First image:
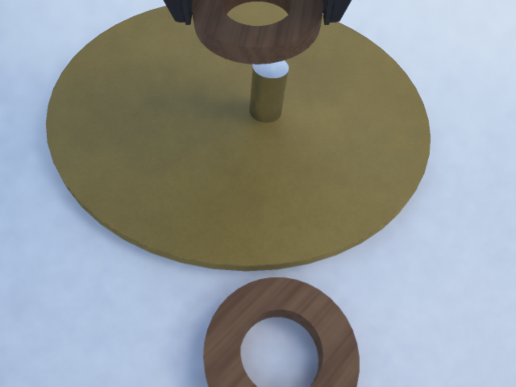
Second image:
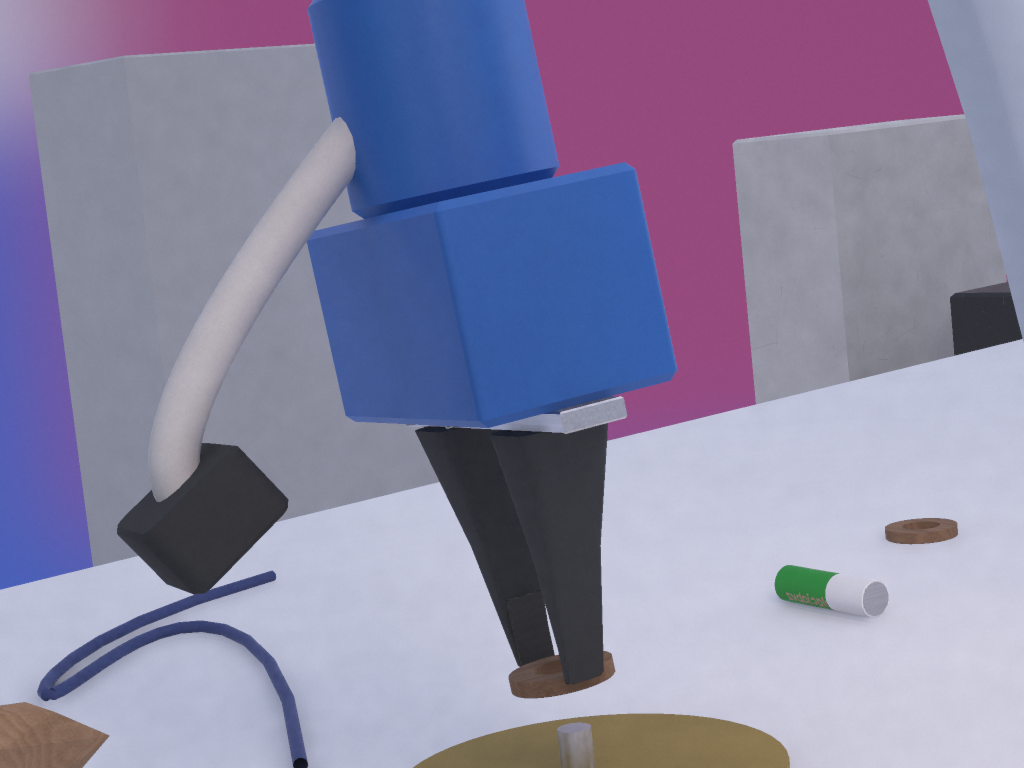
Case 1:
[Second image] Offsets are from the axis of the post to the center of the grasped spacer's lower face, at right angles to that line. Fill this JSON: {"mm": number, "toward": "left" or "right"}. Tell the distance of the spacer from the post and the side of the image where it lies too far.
{"mm": 1.7, "toward": "left"}
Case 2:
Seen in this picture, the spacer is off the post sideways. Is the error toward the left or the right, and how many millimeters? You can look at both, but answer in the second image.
Toward the left, 1.7 mm
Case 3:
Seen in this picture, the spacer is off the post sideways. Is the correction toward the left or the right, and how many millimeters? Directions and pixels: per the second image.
Toward the right, 1.7 mm
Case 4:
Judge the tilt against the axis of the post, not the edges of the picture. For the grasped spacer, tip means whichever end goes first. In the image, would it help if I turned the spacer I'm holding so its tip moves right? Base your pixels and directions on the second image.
No
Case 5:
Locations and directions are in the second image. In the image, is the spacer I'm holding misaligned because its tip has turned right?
Yes
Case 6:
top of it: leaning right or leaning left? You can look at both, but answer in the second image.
left
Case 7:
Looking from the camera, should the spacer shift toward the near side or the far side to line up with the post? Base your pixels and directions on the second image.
Near side
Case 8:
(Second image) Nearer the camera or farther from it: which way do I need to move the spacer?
Nearer the camera.
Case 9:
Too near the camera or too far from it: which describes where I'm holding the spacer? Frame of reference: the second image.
Too far from it.
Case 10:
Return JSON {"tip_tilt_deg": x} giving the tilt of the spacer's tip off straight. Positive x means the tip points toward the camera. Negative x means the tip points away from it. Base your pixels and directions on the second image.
{"tip_tilt_deg": 2}
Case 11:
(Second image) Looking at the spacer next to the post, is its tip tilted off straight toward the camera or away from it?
Its tip is tilted off toward the camera.
